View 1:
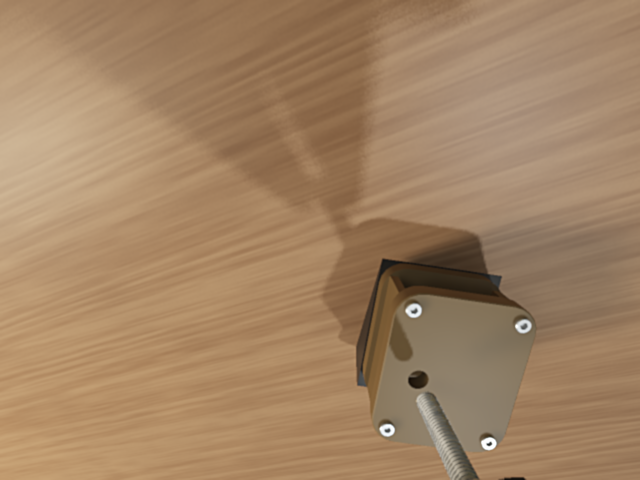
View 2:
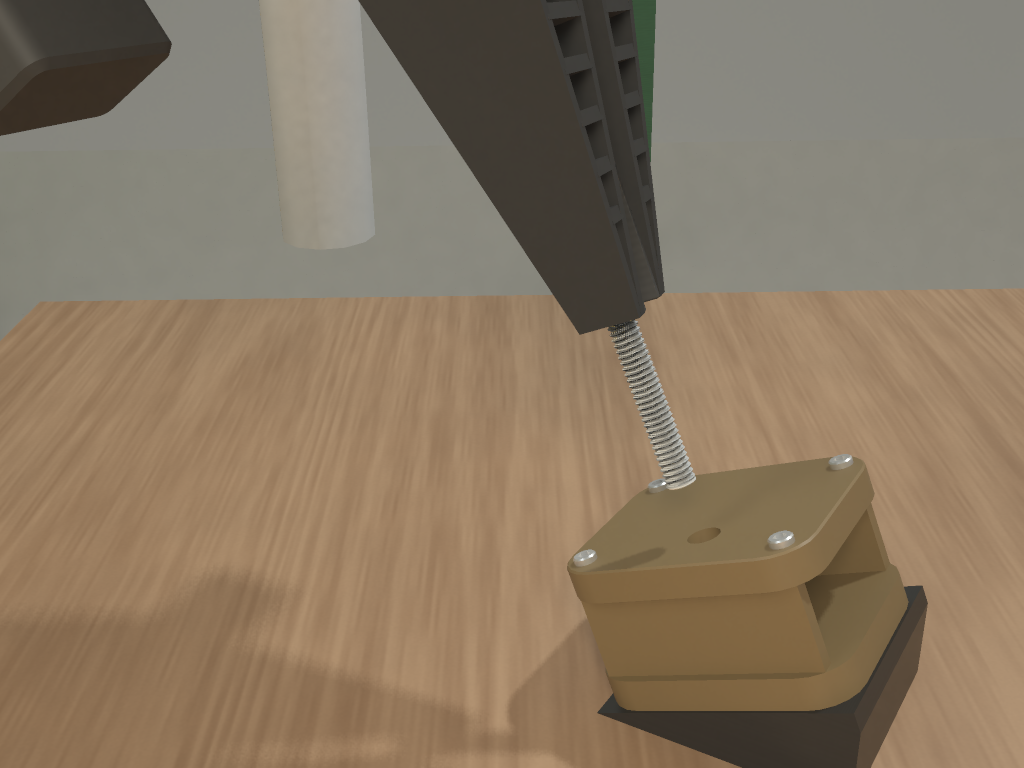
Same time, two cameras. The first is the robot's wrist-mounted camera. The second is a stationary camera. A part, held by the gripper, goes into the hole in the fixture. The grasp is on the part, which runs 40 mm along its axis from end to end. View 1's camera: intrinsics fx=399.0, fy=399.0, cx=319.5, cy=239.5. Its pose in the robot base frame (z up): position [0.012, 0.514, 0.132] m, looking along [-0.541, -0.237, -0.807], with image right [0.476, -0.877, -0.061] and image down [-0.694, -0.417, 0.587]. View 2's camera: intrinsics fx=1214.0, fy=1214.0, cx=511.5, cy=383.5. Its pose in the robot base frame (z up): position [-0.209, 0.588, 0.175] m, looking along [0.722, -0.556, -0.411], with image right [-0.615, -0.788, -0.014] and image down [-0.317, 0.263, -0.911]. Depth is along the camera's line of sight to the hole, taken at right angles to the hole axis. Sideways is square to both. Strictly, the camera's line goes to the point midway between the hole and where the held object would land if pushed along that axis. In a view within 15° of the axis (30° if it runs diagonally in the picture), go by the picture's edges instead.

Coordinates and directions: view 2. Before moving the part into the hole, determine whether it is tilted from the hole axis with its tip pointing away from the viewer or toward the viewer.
Toward
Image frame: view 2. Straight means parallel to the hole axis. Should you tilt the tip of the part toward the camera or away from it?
away
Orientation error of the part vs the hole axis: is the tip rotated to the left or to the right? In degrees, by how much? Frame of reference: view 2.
1 degree right
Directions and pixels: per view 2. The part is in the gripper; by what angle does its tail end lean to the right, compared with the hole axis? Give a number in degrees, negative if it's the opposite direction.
-1
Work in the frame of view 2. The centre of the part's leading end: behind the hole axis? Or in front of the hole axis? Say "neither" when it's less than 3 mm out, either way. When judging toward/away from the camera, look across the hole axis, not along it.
neither
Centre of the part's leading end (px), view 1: (426, 400)
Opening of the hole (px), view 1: (418, 379)
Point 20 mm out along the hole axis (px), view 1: (435, 422)
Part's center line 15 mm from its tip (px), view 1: (443, 434)
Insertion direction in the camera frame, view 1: [0.00, -0.24, 0.97]
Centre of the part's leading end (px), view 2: (681, 483)
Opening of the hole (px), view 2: (703, 535)
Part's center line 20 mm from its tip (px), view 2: (645, 386)
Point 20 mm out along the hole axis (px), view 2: (671, 440)
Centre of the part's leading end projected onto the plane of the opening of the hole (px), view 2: (700, 536)
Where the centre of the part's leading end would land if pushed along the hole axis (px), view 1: (417, 378)
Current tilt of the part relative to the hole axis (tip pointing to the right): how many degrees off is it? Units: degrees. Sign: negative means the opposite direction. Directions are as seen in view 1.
-2
